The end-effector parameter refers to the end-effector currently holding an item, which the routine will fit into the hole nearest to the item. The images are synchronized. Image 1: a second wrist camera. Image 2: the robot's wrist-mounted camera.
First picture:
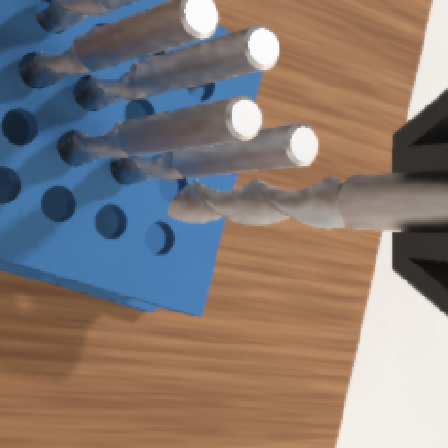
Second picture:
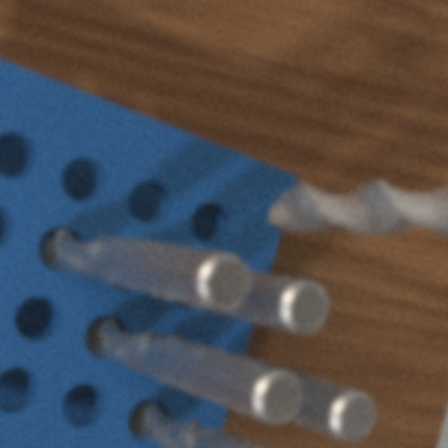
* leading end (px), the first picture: [182, 201]
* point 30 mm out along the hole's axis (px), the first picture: [149, 196]
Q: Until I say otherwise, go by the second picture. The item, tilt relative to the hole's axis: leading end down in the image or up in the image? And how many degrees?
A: down, 2°
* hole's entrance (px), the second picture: [149, 202]
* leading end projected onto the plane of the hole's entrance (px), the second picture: [150, 195]
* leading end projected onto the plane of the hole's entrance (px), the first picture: [58, 210]
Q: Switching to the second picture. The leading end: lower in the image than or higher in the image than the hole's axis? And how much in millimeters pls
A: higher, 1.0 mm
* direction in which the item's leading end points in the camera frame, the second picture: [-0.62, -0.03, 0.78]
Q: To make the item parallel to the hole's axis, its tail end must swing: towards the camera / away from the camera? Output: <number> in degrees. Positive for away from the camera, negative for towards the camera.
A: -2
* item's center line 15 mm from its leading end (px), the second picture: [360, 206]
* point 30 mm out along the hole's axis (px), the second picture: [248, 211]
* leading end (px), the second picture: [285, 206]
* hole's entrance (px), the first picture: [58, 204]
